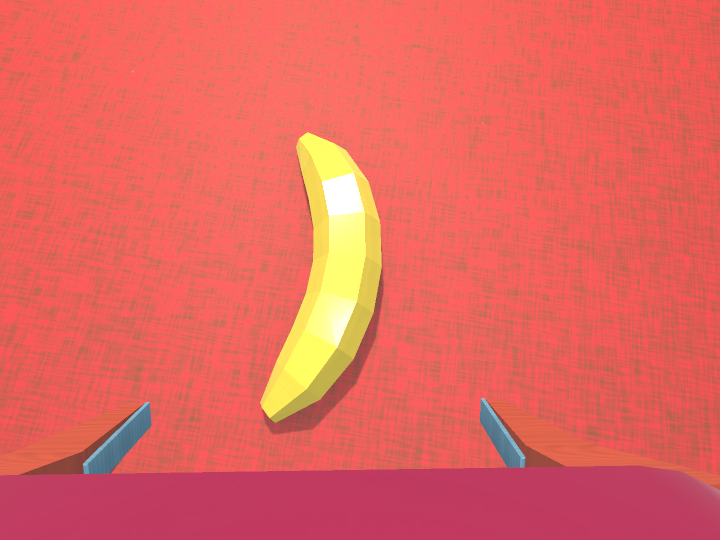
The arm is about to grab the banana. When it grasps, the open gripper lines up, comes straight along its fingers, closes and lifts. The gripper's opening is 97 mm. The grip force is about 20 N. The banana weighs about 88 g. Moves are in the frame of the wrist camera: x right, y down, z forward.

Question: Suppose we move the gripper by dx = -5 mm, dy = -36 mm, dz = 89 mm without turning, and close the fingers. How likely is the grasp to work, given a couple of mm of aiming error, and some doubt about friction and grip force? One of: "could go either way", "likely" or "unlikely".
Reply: could go either way

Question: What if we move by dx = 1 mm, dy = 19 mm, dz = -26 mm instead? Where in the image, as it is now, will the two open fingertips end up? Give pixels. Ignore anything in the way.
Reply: [104, 528] and [514, 521]

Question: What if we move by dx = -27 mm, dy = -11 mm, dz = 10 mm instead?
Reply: [81, 367] and [388, 364]

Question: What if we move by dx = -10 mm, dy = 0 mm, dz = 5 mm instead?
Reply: [127, 408] and [444, 404]

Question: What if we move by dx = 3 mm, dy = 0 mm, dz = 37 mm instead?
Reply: [204, 382] and [461, 379]

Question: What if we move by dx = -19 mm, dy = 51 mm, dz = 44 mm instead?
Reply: [154, 506] and [401, 502]

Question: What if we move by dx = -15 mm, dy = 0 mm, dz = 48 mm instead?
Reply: [170, 375] and [412, 372]

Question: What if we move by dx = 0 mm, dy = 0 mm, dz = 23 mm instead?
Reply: [182, 392] and [462, 389]
